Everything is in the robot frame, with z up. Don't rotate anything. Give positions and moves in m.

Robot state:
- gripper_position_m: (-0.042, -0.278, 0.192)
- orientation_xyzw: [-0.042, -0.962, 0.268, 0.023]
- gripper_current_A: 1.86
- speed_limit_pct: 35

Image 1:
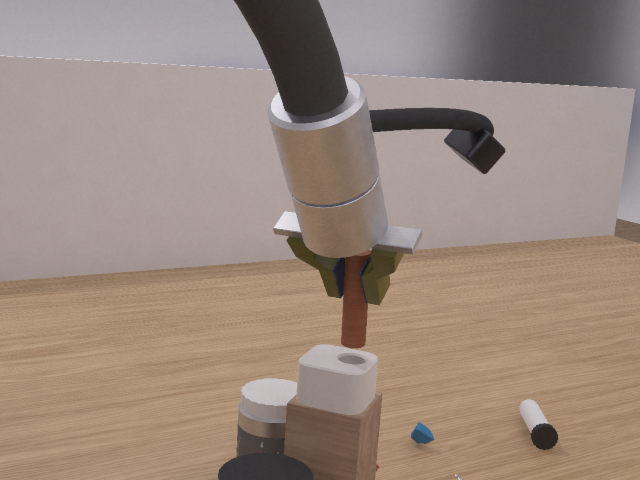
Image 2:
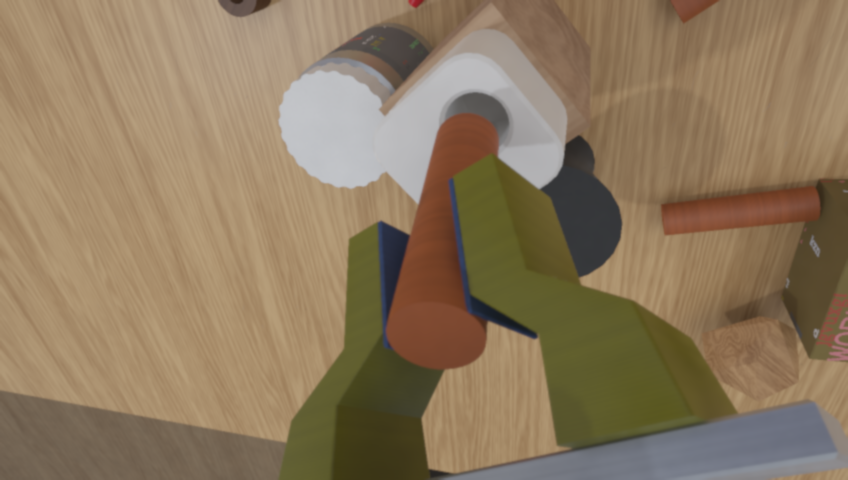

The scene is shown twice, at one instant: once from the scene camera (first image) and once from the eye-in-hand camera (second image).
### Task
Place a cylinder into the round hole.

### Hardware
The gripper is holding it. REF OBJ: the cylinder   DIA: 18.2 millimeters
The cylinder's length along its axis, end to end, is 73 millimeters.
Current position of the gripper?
(-0.042, -0.278, 0.192)
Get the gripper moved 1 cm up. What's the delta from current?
(0.000, 0.000, 0.010)
